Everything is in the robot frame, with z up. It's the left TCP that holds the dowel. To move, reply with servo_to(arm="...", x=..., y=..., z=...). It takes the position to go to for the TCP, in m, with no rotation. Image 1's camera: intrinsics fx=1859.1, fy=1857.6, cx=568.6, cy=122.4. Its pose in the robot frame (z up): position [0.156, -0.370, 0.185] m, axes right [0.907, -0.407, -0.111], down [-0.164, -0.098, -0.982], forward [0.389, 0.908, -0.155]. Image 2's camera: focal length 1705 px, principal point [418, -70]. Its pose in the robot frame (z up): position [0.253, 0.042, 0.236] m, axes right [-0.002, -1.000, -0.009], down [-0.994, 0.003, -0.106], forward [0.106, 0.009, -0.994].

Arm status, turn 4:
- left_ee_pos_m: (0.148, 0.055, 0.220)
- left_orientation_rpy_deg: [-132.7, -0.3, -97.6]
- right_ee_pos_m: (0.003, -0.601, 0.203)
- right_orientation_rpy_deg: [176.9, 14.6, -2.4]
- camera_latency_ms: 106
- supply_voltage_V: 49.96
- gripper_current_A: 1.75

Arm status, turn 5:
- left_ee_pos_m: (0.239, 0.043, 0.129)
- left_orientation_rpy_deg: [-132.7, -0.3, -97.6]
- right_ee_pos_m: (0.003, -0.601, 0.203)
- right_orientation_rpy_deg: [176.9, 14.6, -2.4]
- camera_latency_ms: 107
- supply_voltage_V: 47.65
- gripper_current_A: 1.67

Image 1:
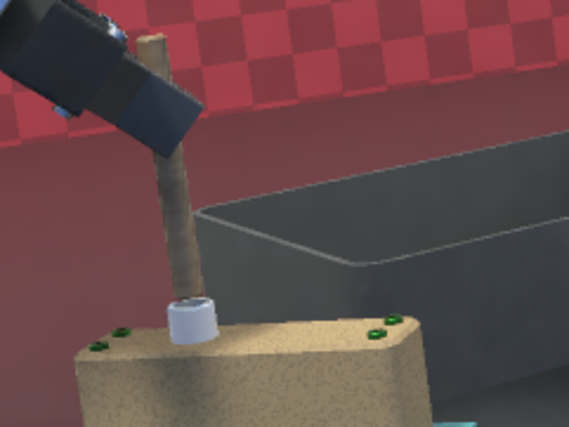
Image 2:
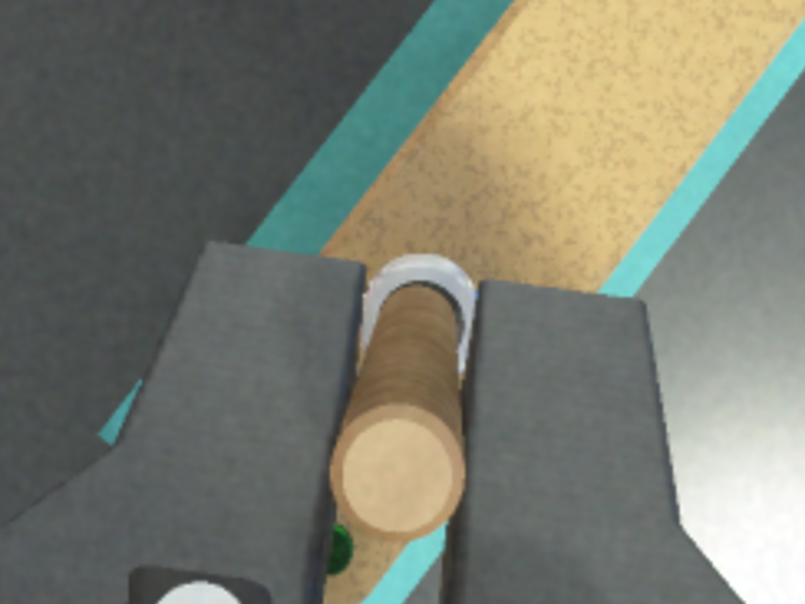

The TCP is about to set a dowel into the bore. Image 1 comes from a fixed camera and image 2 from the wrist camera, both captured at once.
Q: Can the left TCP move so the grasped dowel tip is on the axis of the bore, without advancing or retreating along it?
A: servo_to(arm="left", x=0.239, y=0.043, z=0.129)
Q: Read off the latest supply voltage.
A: 47.65 V
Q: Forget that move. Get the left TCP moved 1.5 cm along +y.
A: servo_to(arm="left", x=0.239, y=0.058, z=0.129)
